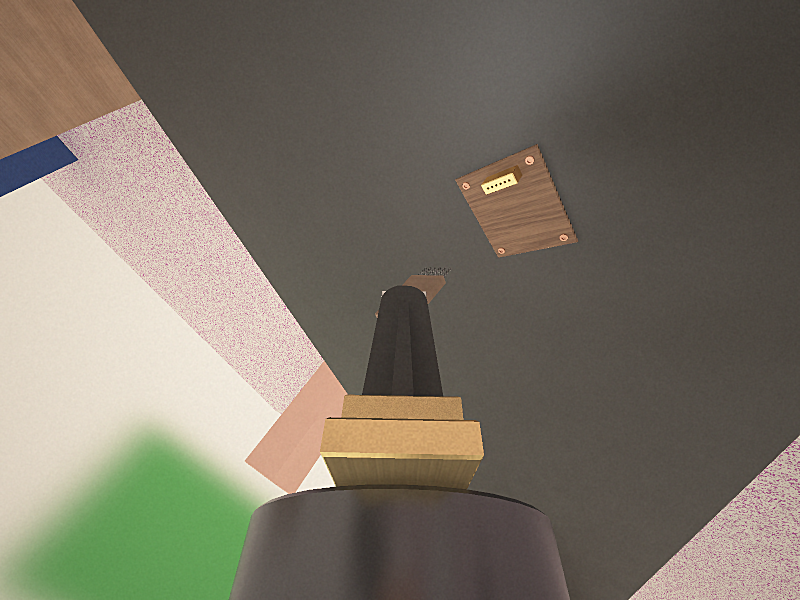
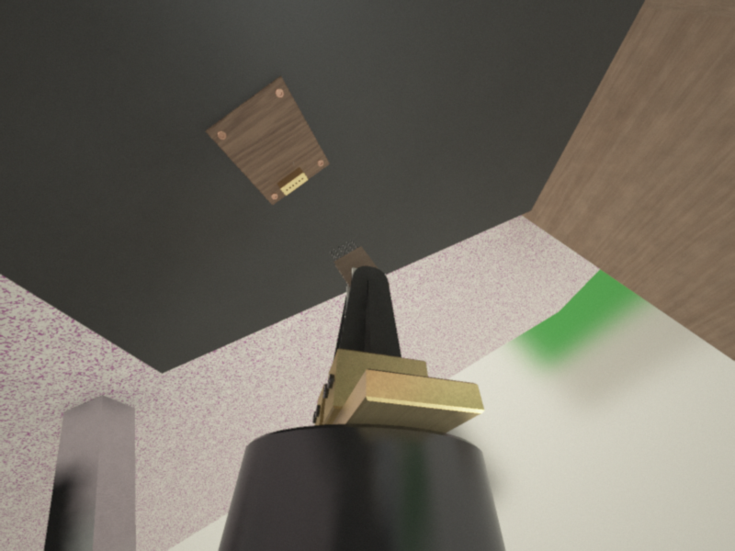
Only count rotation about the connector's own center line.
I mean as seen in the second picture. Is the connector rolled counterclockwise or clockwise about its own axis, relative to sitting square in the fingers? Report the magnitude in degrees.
counterclockwise, 26°
